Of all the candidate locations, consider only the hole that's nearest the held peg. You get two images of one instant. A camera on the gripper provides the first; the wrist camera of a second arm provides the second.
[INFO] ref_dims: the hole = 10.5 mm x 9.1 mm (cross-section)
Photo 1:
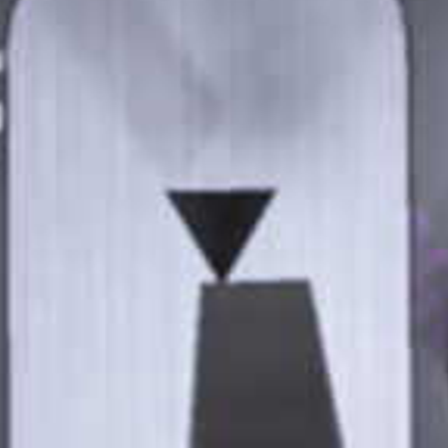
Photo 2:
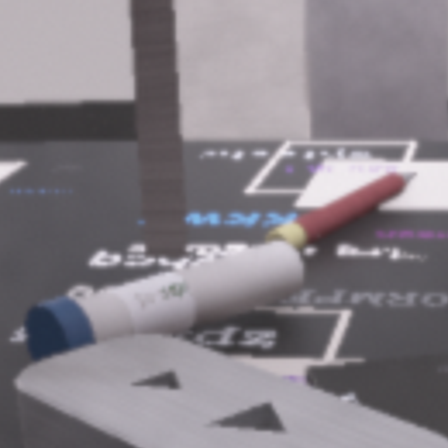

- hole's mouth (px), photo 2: (161, 381)
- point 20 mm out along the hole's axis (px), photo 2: (154, 276)

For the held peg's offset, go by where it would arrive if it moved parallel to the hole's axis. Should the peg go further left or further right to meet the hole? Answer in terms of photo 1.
left

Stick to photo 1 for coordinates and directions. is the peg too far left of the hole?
no

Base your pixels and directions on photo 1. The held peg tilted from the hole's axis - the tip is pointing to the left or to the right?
left

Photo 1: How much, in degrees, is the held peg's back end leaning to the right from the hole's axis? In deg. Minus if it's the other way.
3
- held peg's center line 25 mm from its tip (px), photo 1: (261, 419)

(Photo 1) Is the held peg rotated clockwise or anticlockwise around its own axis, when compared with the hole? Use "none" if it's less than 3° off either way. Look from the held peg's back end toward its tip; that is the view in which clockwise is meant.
none

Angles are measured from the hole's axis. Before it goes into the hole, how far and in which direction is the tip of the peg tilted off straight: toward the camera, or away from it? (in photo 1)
5° away from the camera

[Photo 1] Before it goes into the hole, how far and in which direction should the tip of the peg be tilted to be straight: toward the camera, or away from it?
5° toward the camera
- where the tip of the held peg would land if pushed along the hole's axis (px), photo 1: (266, 223)
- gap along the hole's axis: 22.9 mm
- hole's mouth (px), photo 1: (221, 222)
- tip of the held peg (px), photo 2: (172, 256)
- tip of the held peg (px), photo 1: (255, 312)
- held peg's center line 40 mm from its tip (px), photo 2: (159, 32)
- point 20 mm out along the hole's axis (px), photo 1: (204, 298)
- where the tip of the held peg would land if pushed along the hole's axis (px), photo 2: (179, 375)
